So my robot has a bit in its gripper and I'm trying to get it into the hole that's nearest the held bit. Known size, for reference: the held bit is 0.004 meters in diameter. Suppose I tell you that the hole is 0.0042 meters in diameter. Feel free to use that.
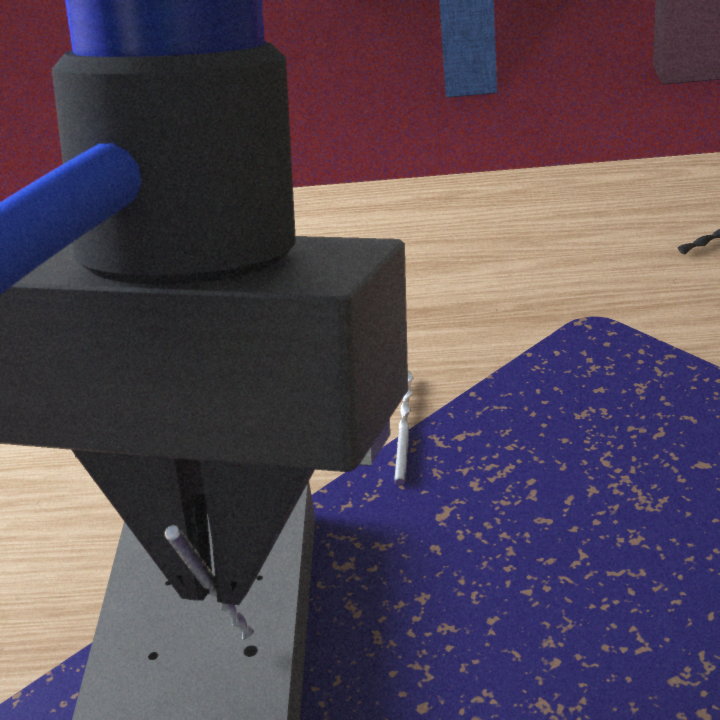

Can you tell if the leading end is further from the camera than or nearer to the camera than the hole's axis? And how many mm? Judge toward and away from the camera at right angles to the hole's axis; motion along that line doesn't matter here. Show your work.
Leading end at (248, 634), hole at (250, 651)
Gap along the axis ≈ 6.2 mm
Pushed straight in, it lands at (251, 649)
Its miss has a component of 1.4 px further from the camera
Scale that way ≈ 2.69 px/mm
Offset = 1.4 / 2.69 = 0.5 mm
Final answer: Further, 0.5 mm

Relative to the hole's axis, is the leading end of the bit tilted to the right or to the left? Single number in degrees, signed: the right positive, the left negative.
11

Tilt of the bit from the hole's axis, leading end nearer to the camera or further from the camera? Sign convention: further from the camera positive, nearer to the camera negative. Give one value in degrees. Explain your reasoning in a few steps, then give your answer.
Leading end at (248, 634)
50 mm back along its center line: (189, 555)
If it were straight, that would be at (217, 503)
The difference has a component of 35.7 px nearer to the camera
At about 2.69 px/mm, that's 35.7 / 2.69 = 13.3 mm
Its tail end leans asin(13.3 / 50) = 15° that way, so its leading end points further from the camera
Final answer: 15

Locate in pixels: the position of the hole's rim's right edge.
(257, 649)

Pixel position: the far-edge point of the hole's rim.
(249, 645)

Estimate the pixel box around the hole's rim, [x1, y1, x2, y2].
[243, 645, 257, 656]

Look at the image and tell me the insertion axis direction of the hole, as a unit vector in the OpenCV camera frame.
[0.10, 0.81, 0.58]

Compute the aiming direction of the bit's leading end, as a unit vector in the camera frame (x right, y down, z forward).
[0.21, 0.57, 0.79]

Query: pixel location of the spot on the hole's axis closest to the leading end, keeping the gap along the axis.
(247, 636)
